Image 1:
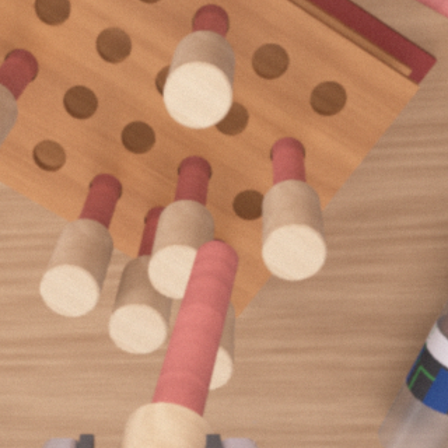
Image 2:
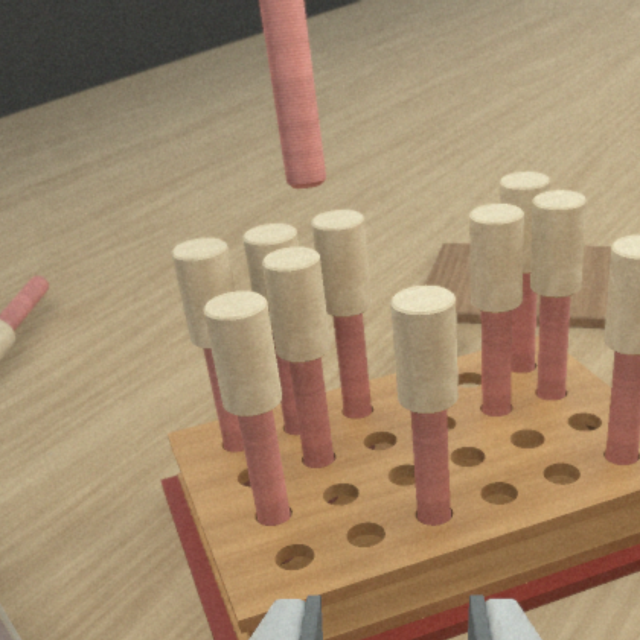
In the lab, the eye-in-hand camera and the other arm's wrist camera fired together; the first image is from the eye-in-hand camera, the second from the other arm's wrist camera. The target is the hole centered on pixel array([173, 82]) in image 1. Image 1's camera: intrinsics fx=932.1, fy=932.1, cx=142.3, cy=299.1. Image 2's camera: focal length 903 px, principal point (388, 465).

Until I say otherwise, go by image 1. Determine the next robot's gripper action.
Swing the grasped peg's back end 5° right and 8° toward the camera, pivoting on its tip. Shift the grasped peg 15.8 mm left and 6.1 mm toward the camera. Then guide it straight in.
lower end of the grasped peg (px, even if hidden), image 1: (218, 255)
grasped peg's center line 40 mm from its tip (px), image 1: (179, 402)
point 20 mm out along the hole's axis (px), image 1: (166, 108)
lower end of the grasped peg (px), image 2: (307, 185)
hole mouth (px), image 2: (405, 475)
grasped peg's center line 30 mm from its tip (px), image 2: (284, 21)
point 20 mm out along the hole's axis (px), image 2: (400, 409)
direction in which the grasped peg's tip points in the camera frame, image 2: [0.10, 0.89, 0.44]
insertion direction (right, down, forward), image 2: [0.07, 0.81, 0.58]
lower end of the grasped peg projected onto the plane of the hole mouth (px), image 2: (345, 494)
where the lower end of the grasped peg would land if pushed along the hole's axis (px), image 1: (229, 114)
